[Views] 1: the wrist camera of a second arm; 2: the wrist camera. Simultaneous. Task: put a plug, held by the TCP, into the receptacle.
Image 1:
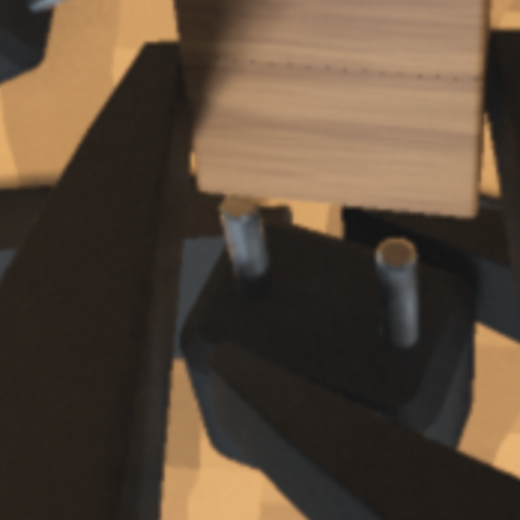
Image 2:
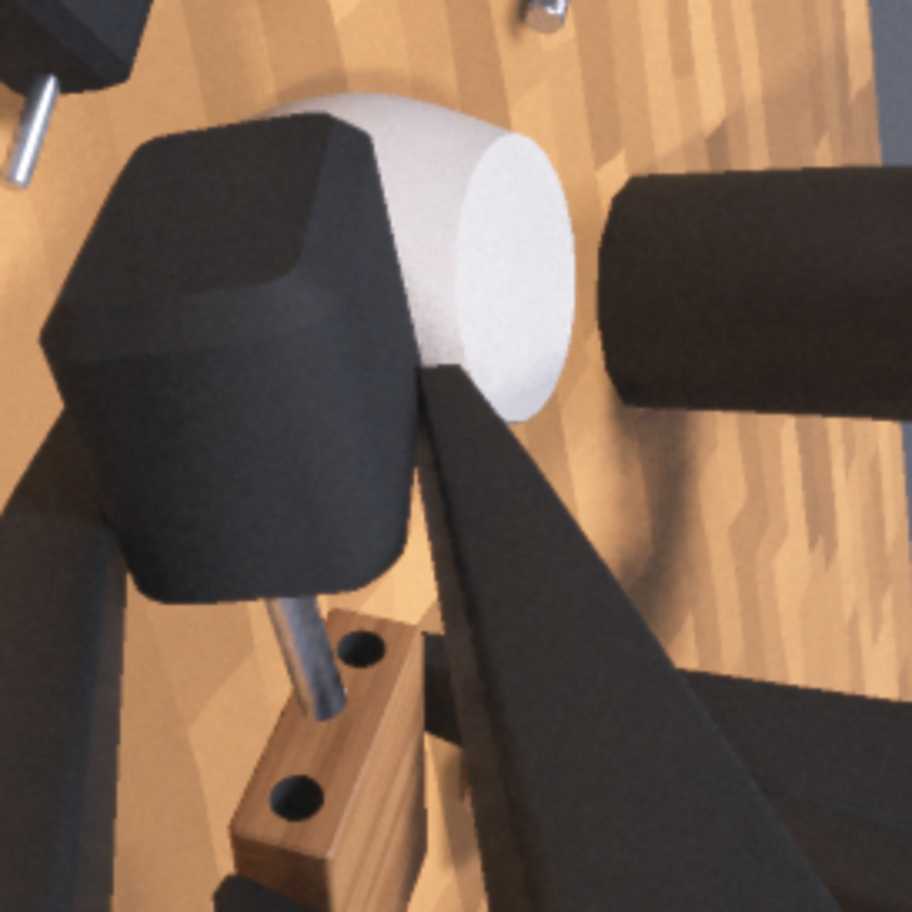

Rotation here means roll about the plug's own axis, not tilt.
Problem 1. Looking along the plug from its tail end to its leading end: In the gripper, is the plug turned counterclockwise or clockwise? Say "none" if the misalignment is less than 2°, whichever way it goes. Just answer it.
clockwise
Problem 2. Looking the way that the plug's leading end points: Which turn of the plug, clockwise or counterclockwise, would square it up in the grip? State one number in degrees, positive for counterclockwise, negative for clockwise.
10
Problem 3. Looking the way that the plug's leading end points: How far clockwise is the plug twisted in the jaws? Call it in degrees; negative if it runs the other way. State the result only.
10
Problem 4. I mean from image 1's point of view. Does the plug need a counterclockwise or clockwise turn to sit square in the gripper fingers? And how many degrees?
10° clockwise
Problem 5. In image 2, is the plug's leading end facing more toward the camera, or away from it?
away
